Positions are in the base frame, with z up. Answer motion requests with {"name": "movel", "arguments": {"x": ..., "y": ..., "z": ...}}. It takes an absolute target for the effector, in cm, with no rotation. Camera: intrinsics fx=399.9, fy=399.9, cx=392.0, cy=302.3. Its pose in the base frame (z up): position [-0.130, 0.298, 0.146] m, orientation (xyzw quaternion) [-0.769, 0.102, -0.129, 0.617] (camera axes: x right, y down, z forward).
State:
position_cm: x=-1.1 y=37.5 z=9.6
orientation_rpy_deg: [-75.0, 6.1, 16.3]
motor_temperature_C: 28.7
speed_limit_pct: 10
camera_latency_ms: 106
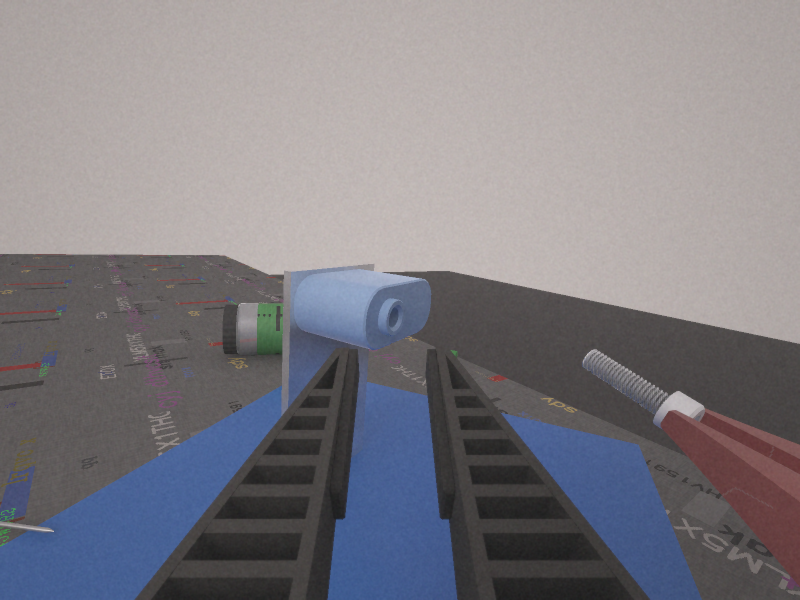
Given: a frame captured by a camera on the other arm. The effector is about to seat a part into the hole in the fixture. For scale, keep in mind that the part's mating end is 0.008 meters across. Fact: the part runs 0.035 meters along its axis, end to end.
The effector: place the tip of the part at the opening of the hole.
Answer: {"name": "movel", "arguments": {"x": -6.4, "y": 43.1, "z": 9.6}}
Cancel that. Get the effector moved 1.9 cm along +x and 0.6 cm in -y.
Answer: {"name": "movel", "arguments": {"x": 0.8, "y": 36.9, "z": 9.6}}
